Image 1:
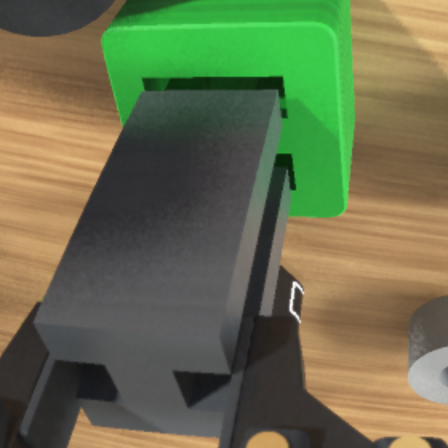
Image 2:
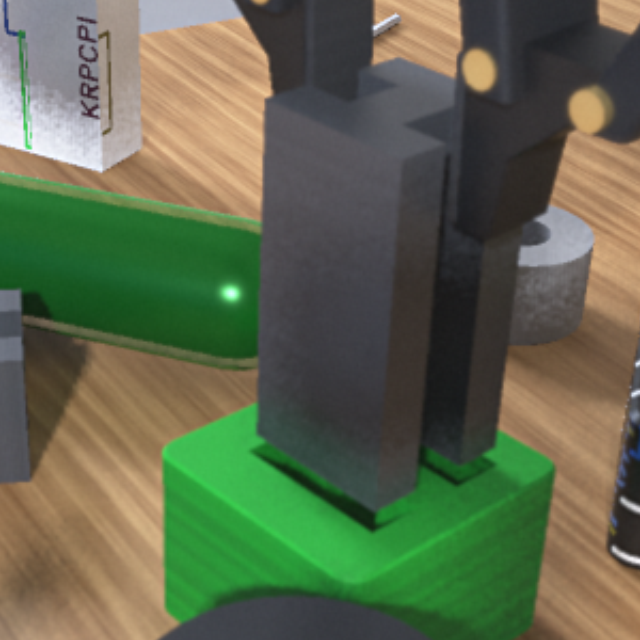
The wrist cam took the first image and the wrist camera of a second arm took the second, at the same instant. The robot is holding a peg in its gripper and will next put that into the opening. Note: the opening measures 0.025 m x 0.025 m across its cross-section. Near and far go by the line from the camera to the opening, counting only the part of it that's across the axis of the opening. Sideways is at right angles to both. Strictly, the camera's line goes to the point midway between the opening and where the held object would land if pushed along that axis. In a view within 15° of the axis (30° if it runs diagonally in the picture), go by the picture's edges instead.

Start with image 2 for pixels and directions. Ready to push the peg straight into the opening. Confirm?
Yes. It's lined up and straight, so push it straight in.
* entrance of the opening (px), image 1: (221, 136)
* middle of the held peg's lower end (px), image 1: (218, 147)
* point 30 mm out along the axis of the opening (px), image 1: (182, 258)
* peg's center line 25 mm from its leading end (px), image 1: (186, 249)
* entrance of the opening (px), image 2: (372, 457)
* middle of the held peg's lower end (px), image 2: (375, 441)
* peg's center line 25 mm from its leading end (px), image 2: (387, 284)
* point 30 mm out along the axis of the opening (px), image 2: (386, 268)
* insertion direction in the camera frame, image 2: [-0.03, 0.84, 0.54]
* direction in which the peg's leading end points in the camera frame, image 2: [-0.03, 0.84, 0.54]
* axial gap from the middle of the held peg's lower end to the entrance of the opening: 0.3 cm
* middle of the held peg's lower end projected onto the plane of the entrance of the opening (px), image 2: (374, 456)
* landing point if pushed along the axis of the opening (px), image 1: (221, 138)
